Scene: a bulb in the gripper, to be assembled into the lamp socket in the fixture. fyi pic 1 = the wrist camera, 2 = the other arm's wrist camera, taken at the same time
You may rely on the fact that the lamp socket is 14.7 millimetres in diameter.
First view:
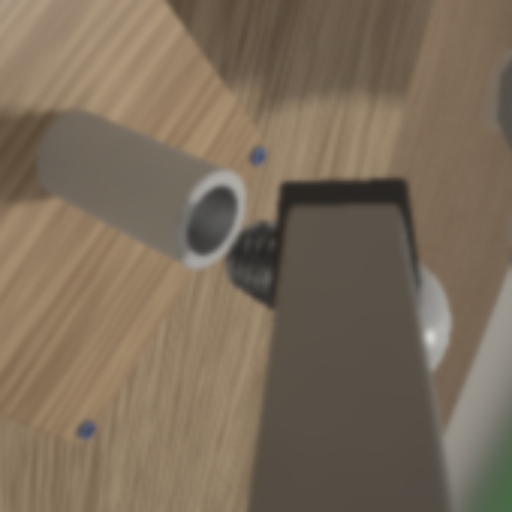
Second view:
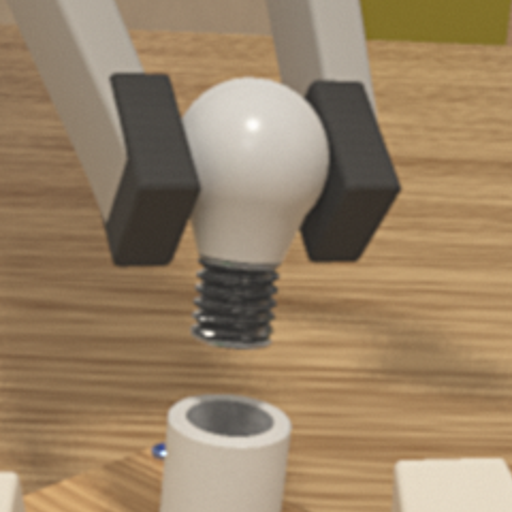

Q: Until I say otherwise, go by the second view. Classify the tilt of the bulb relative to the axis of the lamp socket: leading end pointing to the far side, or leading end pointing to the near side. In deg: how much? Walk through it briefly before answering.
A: If it were straight, the bulb would be seen about 69° from end-on
It's seen about 78° from end-on
Its rear end leans 78 - 69 = 9° to the far side, so its leading end points to the near side
So: Near side, 9°
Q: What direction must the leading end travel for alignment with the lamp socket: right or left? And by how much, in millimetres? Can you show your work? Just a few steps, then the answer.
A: Leading end at (231, 340), lamp socket at (230, 418)
Gap along the axis ≈ 12.5 mm
Pushed straight in, it lands at (224, 410)
Its miss has a component of 6.8 px left
Scale that way ≈ 6.02 px/mm
Offset = 6.8 / 6.02 = 1.1 mm
So: Right, 1.1 mm
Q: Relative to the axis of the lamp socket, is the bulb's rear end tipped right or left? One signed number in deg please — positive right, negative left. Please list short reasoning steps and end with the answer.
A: Leading end at (231, 340)
30 mm back along its center line: (251, 155)
If it were straight, that would be at (249, 159)
The difference has a component of 1.4 px right
At about 6.43 px/mm, that's 1.4 / 6.43 = 0.2 mm
Its rear end leans asin(0.2 / 30) = 0° that way
So: 0
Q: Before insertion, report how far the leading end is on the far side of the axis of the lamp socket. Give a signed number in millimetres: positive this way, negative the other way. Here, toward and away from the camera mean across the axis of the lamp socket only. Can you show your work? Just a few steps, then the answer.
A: The second view: leading end at (231, 340), lamp socket at (230, 418)
The first view: leading end at (252, 253), lamp socket at (213, 220)
Let g be the gap along the axis, d the offset away from the second view's camera, and s the offset to the right in the second view
s ≈ -1.1 mm
In the second view it looks 12.6 mm out along the axis: 0.91 g + 0.41 d = 12.6
In the first view it looks 9.0 mm out along the axis: 0.82 g - 0.51 d - 0.26 s = 9.0
Solving: g = 12.5 mm, d = 3.0 mm
So: 3.0
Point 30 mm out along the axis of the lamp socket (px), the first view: (341, 280)
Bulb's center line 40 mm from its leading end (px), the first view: (424, 352)
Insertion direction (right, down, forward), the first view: [-0.80, -0.30, 0.52]
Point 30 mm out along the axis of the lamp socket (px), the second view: (247, 243)
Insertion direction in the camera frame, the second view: [-0.11, 0.91, 0.41]
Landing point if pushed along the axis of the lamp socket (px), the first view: (201, 229)
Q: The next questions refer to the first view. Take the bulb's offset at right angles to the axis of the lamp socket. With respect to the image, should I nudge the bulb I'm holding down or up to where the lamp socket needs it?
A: up
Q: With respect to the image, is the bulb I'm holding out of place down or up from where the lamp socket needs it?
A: down
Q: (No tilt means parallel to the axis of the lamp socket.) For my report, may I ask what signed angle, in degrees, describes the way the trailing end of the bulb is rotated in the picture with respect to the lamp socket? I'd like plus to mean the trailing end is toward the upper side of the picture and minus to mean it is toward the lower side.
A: -4°
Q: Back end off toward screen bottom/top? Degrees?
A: Toward screen bottom, 4°
